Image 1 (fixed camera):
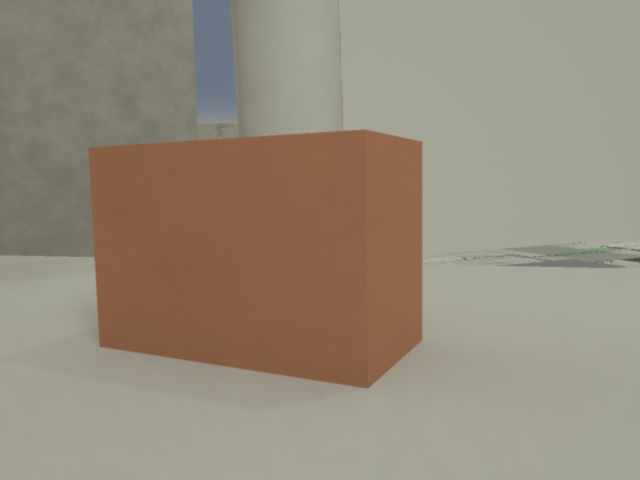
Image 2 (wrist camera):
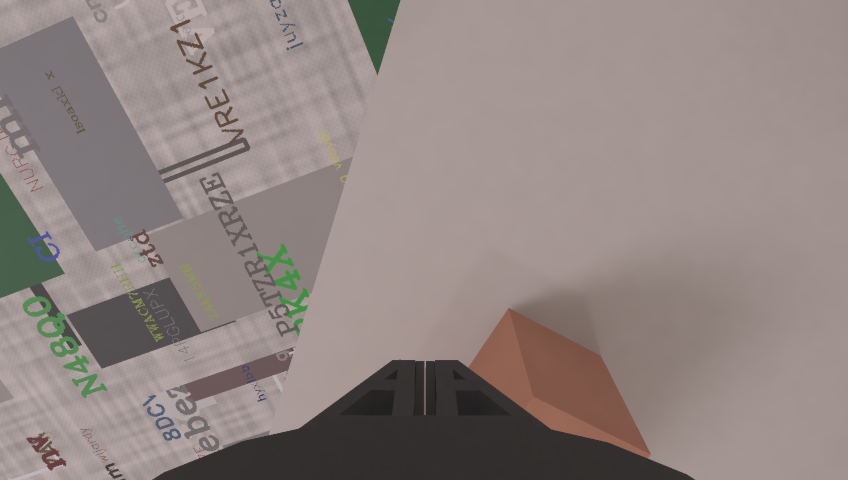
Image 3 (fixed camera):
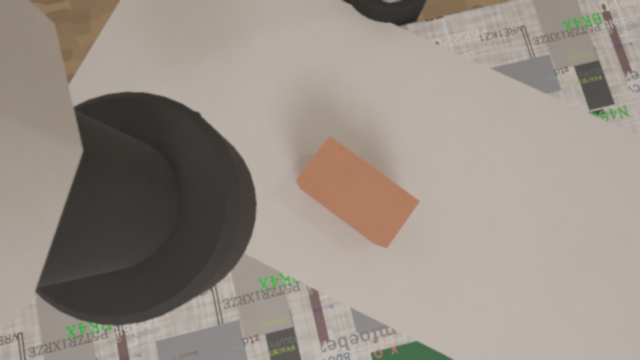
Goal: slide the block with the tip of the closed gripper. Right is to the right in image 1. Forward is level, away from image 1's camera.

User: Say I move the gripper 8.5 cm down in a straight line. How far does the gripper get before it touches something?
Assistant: All the way
